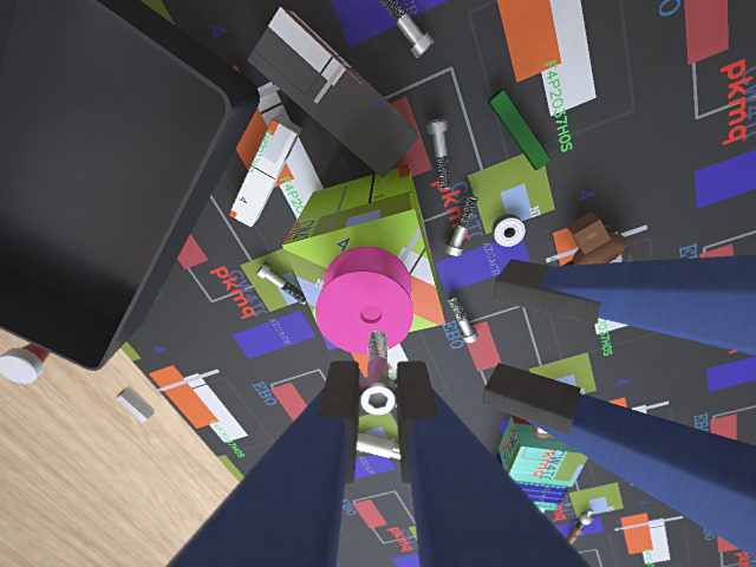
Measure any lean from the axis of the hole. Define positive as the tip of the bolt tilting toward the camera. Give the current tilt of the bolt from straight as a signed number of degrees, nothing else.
-7

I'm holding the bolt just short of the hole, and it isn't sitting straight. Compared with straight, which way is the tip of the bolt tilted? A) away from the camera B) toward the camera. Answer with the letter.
A

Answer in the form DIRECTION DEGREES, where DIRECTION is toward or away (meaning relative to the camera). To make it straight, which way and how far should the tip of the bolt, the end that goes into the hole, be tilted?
toward 7

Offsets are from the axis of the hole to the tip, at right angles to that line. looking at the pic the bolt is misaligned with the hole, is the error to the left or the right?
to the right

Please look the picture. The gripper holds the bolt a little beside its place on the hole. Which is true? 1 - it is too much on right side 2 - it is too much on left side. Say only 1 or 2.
1

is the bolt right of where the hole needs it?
yes
